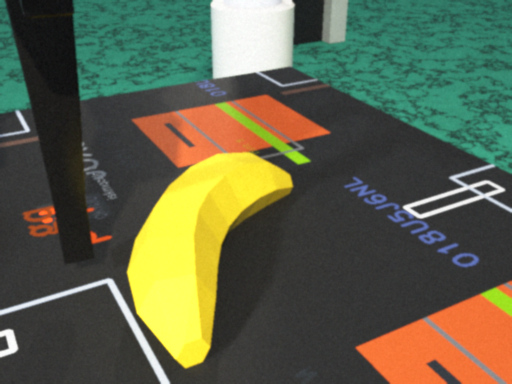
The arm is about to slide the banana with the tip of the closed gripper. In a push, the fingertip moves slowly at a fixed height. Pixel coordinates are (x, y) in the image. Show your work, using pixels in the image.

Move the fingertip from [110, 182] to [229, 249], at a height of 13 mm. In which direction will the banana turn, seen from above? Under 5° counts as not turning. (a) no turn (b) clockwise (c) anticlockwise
Center of mass: [203, 224]
Looking along the push, its line passes 5 mm right of the center of mass.
Pushing on the right turns it counterclockwise.
Answer: c
